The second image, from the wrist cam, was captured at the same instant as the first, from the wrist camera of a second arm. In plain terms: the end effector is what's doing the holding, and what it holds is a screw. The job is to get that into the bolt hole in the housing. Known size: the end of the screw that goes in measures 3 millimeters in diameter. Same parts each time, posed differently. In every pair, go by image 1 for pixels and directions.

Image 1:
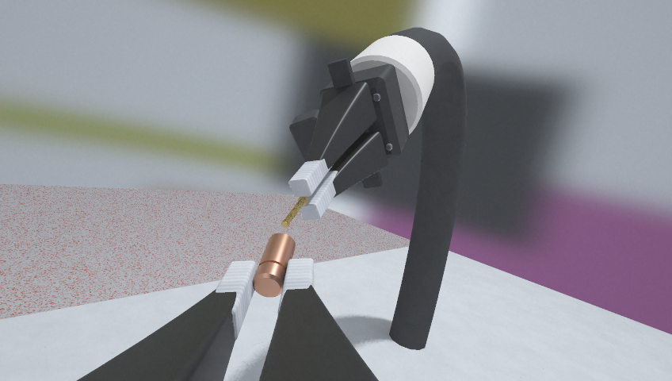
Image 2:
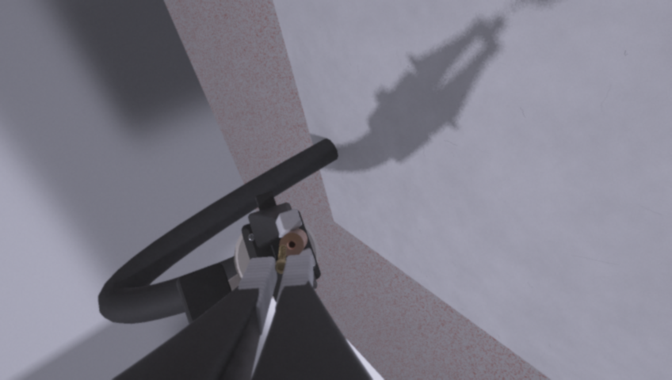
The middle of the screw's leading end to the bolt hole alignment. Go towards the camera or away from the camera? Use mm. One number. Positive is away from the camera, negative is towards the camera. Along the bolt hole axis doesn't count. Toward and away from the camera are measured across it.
2.1
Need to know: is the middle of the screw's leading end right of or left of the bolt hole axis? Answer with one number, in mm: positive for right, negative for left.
-1.6
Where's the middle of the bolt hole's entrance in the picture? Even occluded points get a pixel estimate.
(281, 244)
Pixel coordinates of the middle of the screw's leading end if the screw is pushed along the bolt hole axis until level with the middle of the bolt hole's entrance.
(279, 239)

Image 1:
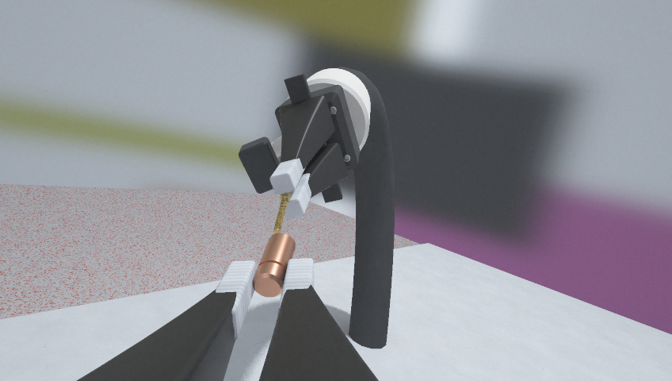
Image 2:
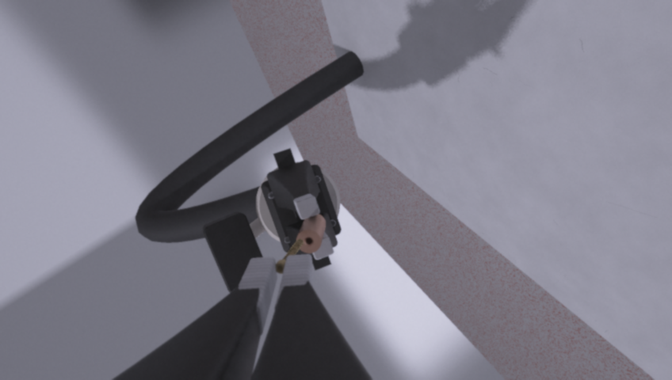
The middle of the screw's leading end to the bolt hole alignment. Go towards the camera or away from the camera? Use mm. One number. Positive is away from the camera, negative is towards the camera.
0.6
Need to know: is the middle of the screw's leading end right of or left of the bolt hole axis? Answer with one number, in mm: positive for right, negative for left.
-3.6
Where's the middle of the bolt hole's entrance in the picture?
(281, 244)
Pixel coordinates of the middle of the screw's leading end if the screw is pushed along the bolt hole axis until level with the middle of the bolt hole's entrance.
(273, 240)

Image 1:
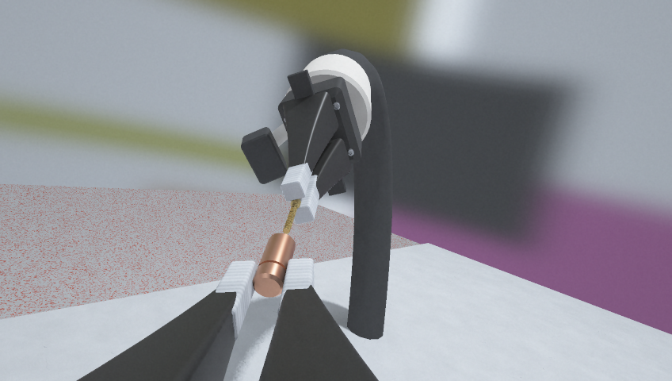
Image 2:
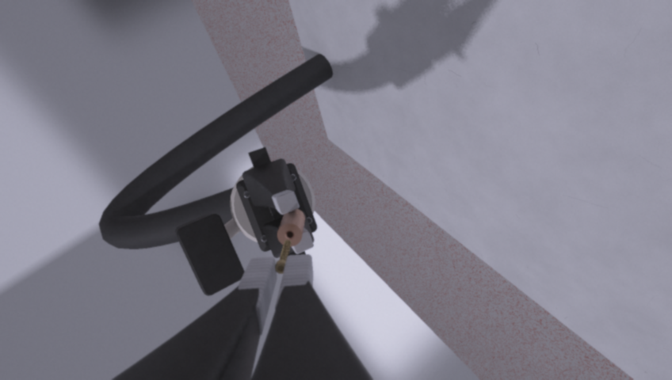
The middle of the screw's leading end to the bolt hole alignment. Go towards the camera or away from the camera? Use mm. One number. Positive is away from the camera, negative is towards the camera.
0.0
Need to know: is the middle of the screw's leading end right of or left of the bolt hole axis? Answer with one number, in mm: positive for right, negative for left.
0.0
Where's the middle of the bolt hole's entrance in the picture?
(281, 244)
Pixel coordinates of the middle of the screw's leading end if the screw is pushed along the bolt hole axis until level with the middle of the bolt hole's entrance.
(281, 244)
